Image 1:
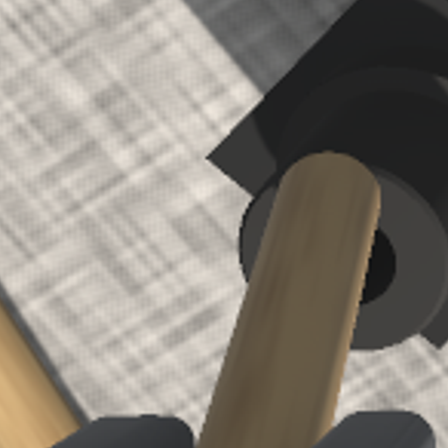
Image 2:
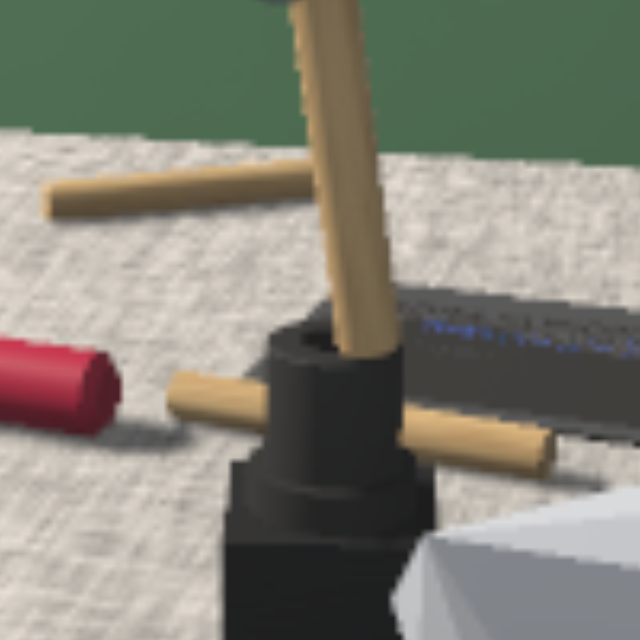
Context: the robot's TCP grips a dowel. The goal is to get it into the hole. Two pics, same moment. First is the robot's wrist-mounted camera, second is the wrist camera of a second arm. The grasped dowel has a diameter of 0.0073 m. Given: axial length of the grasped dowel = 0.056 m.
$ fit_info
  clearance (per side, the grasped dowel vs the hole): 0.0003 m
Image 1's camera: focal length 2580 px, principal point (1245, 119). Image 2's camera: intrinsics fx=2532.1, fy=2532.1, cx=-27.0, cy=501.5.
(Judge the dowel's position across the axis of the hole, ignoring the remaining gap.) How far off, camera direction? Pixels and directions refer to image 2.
3.7 mm too close to the camera.
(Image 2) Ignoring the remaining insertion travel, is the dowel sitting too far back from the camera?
No.
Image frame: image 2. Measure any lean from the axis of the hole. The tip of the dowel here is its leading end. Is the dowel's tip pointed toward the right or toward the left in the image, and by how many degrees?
Toward the right, 8°
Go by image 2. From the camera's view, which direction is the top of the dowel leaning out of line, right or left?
Left
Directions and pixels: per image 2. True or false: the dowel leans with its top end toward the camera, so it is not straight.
True
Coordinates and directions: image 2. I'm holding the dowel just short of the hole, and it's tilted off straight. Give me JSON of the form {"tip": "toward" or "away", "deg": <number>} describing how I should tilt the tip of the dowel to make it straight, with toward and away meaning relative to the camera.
{"tip": "toward", "deg": 9}
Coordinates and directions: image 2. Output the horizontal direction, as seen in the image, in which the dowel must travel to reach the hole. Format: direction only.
left
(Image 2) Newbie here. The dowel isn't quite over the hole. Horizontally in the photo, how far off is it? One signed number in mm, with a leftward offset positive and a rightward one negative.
-4.0 mm
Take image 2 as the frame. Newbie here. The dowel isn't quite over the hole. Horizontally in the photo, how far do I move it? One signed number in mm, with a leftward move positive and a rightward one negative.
+4.0 mm
